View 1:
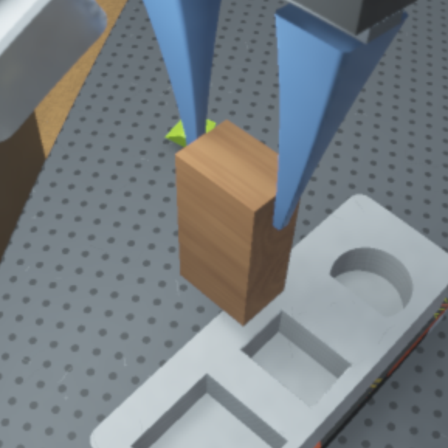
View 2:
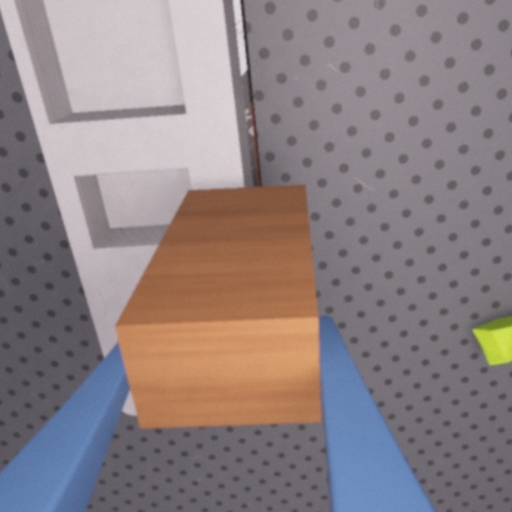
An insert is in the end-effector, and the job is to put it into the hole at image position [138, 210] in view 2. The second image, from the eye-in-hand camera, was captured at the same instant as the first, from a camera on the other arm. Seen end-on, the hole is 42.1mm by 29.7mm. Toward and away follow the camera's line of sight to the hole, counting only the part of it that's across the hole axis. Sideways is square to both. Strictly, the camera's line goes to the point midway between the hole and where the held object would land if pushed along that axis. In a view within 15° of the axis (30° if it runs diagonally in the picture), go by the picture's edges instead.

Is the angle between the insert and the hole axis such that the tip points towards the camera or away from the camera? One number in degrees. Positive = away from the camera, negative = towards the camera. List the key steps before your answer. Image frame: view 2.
If it were straight, the insert would be seen about 24° from end-on
It's seen about 24° from end-on
Its tail end leans 24 - 24 = 0°
Answer: 0
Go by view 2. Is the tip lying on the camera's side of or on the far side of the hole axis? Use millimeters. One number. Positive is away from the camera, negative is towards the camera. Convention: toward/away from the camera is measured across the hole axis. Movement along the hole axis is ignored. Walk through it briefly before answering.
View 2: tip at [250, 224], hole at [138, 210]
View 1: tip at [232, 282], hole at [296, 356]
Let g be the gap along the axis, d the offset away from view 2's camera, and s the offset to the right in view 2
s ≈ 38.3 mm
In view 2 it looks -18.3 mm out along the axis: 0.46 g + 0.87 d - 0.19 s = -18.3
In view 1 it looks -36.6 mm across the axis (right is positive): 0.86 d - 0.52 s = -36.6
Solving: g = 12.7 mm, d = -19.4 mm
Answer: -19.4
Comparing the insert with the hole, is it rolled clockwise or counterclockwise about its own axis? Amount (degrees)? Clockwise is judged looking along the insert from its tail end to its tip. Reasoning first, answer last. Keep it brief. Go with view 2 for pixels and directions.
Across its tip, its midline runs from [193, 226] to [306, 221]
Matched to the hole, that would run from [193, 227] to [306, 220]
So it's rolled about 1° clockwise
Answer: 1° clockwise
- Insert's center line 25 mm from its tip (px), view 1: [234, 249]
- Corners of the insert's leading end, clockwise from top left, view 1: [180, 274], [221, 241], [284, 290], [243, 327]
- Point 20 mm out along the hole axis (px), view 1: [301, 334]
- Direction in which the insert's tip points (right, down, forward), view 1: [-0.05, 0.42, 0.91]
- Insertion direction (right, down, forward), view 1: [-0.05, 0.42, 0.91]
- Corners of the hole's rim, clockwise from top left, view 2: [72, 176], [187, 169], [199, 242], [92, 249]
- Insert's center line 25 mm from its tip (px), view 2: [244, 256]
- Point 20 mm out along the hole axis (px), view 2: [121, 233]
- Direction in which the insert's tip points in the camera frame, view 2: [0.00, -0.45, 0.90]
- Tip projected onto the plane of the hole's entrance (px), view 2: [252, 210]
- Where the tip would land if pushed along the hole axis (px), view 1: [231, 297]
